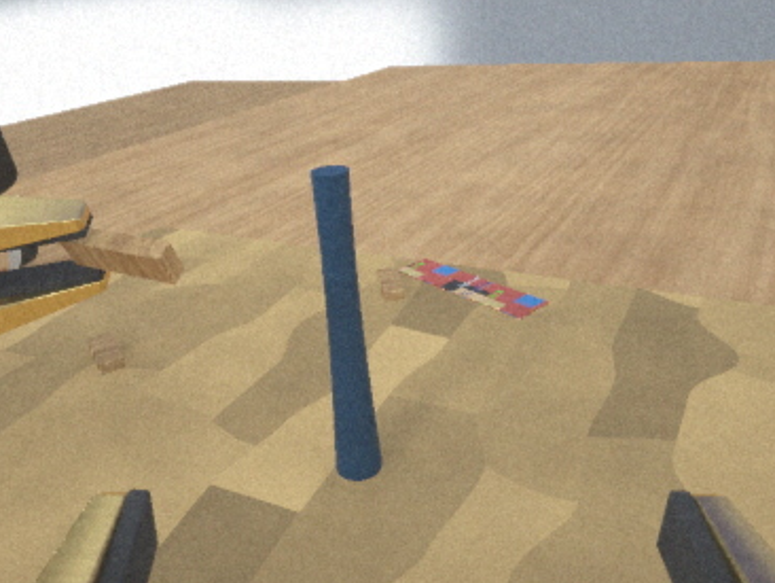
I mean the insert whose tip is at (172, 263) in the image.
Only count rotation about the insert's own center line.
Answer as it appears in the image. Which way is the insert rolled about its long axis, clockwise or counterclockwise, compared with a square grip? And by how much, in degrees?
16° counterclockwise

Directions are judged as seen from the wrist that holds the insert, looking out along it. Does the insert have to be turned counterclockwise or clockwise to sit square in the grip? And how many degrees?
16° counterclockwise

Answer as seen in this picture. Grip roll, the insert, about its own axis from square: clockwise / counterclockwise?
counterclockwise

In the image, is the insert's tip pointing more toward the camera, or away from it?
toward
